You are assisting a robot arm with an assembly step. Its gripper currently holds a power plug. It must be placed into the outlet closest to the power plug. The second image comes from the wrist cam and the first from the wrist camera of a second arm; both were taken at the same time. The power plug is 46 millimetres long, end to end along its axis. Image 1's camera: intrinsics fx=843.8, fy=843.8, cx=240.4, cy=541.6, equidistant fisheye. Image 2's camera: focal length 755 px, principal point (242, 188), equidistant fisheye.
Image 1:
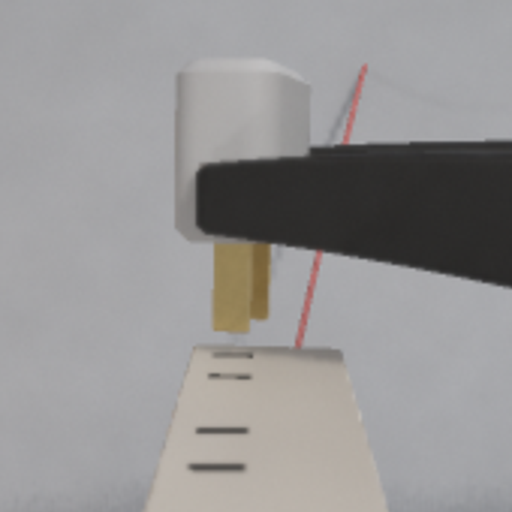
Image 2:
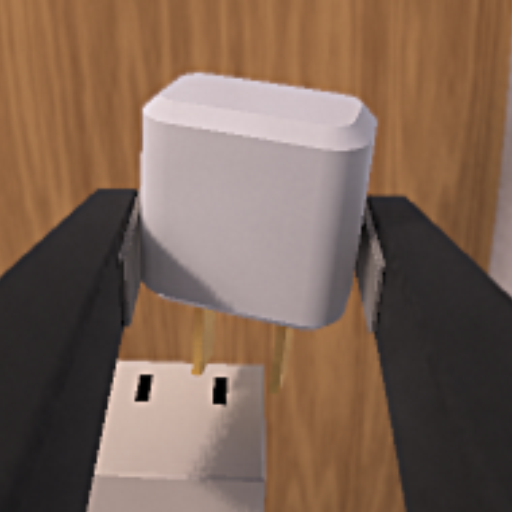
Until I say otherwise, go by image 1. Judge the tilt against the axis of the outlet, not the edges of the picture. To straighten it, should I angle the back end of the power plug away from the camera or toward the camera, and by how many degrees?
Toward the camera, 3 degrees
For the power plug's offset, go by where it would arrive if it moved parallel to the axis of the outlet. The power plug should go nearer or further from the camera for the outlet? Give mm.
Nearer, 9.5 mm.
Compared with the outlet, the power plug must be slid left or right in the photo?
Left
